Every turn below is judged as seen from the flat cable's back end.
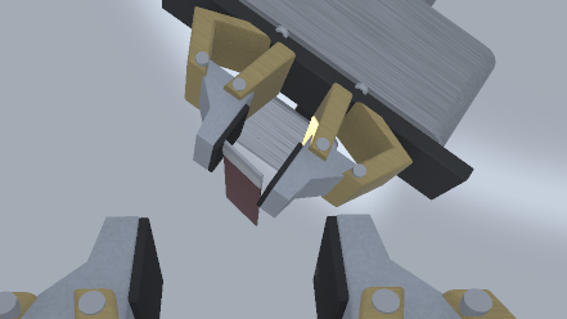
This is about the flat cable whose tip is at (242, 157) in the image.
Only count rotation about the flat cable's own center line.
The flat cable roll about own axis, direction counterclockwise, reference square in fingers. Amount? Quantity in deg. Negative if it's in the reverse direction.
11
